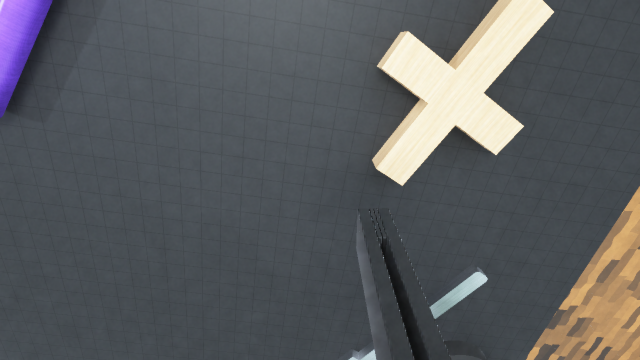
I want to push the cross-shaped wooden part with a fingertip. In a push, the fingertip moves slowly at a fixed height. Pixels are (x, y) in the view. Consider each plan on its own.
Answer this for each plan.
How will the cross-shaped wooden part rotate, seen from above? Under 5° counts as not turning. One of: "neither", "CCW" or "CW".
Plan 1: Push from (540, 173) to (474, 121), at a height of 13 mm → neither
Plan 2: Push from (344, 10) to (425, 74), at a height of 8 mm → neither
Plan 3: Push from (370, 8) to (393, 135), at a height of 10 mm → CCW
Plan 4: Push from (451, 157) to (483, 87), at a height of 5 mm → CCW
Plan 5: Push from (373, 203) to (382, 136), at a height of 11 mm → CW
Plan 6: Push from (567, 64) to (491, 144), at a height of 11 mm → CW
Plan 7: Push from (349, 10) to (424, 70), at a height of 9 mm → neither
